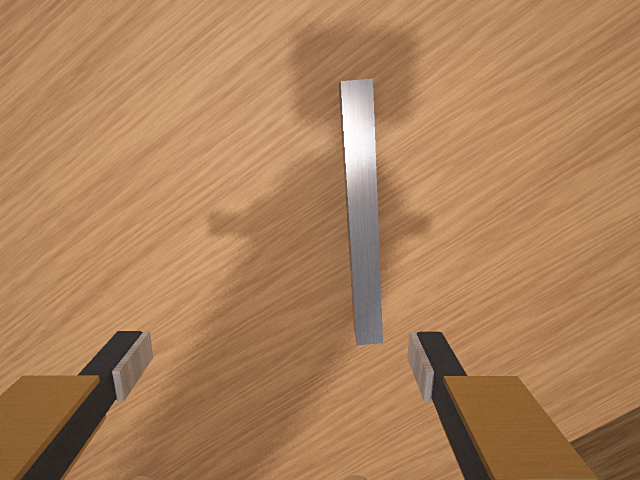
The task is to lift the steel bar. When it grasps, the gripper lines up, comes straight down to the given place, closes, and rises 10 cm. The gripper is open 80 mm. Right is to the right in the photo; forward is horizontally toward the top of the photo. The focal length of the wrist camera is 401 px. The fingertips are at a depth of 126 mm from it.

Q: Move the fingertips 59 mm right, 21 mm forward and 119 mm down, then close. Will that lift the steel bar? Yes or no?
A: Yes
